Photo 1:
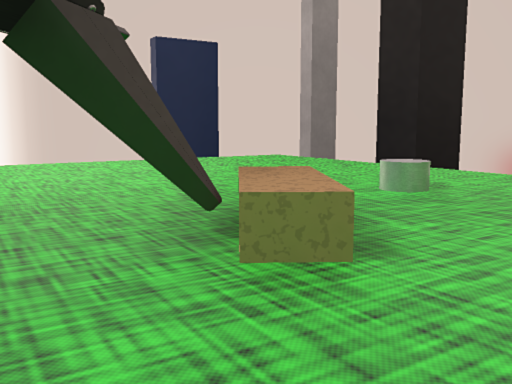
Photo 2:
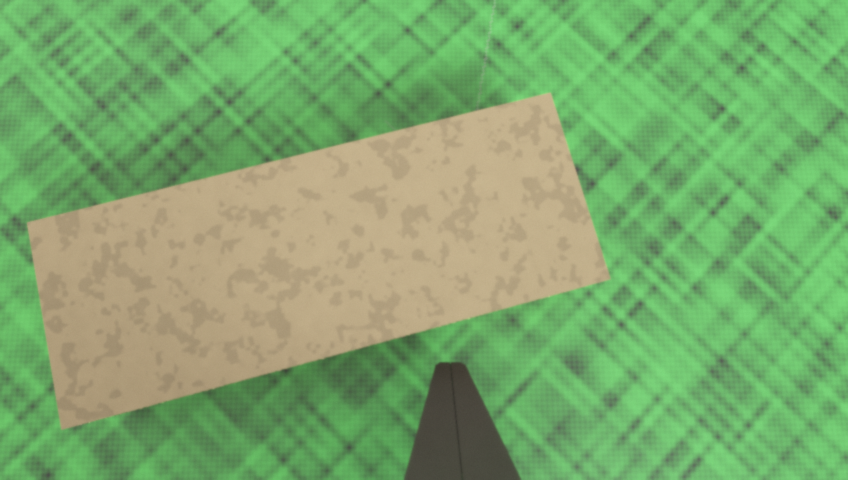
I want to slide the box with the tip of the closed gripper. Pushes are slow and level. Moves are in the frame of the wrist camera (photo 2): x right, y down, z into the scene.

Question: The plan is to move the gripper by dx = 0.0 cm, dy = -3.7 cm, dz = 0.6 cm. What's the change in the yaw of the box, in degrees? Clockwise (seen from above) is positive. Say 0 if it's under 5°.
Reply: -23
